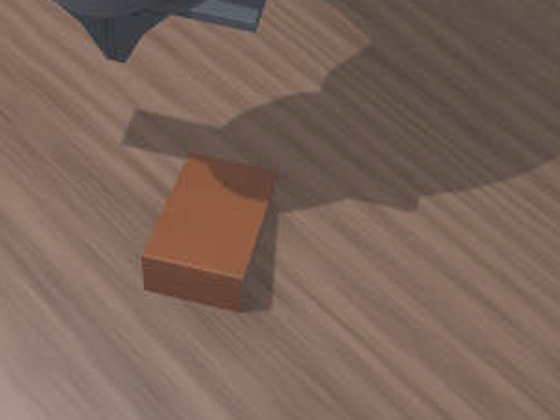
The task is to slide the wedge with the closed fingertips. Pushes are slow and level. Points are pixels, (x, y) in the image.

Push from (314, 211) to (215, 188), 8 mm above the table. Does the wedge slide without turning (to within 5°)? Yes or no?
No
